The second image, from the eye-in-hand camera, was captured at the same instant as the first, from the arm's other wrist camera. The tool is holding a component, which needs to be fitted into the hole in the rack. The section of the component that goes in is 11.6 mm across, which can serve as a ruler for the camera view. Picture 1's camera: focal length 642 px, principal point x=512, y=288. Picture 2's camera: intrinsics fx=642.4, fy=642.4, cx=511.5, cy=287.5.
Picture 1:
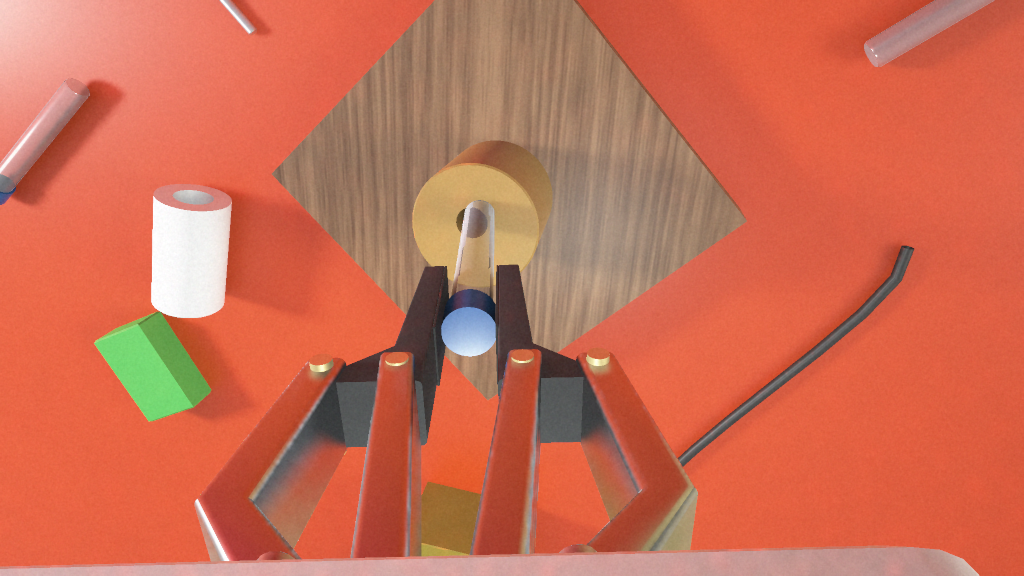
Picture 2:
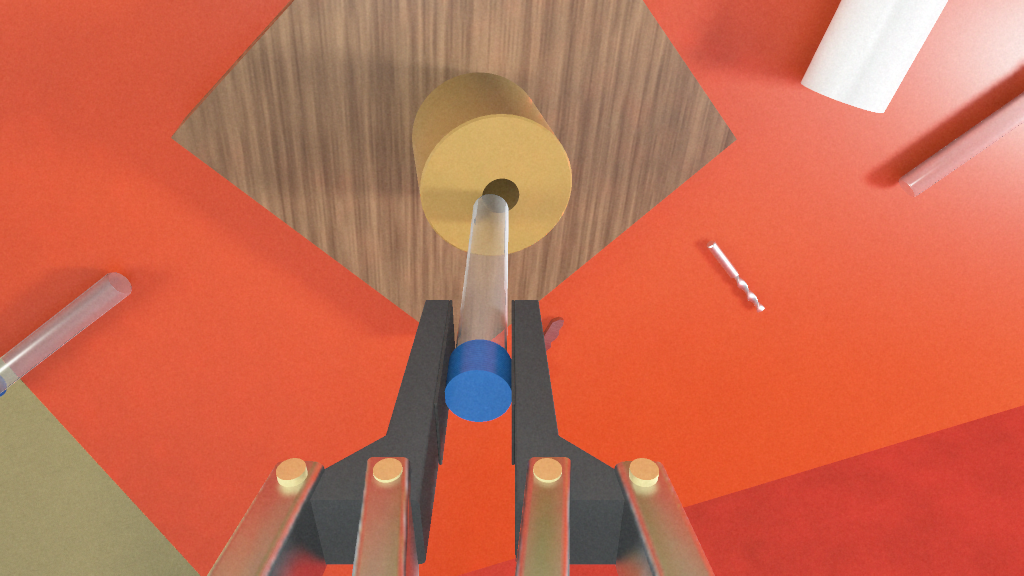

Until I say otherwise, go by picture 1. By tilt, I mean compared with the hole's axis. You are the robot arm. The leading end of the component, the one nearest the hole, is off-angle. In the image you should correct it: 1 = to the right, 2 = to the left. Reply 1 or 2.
1
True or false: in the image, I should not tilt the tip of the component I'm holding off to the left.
True
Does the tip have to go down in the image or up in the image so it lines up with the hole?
down
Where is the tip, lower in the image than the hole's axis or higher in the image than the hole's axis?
higher
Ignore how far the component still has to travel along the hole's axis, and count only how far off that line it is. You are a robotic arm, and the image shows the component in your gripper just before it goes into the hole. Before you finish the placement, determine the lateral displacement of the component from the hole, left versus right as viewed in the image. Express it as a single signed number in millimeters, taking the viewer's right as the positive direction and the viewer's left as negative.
+3.4 mm
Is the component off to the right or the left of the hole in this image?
The right
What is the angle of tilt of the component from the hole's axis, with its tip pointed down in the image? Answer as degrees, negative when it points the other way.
-2
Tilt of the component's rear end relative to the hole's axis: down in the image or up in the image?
down
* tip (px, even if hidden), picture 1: x=479, y=214
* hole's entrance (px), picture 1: x=471, y=222
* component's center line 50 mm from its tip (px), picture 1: x=475, y=266
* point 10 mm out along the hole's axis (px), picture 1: x=465, y=230
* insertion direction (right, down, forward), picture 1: [0.17, -0.39, 0.91]
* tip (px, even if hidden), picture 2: x=490, y=209
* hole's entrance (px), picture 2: x=500, y=196
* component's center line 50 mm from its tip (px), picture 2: x=485, y=290
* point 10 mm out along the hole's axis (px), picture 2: x=506, y=209
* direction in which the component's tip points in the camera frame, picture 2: [0.00, -0.52, 0.85]
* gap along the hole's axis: 1.1 mm
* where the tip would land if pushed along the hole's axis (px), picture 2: x=490, y=207
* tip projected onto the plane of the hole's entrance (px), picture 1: x=480, y=213
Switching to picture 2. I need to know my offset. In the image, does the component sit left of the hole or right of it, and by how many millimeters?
Left of it, 4.5 mm
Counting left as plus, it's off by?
4.5 mm
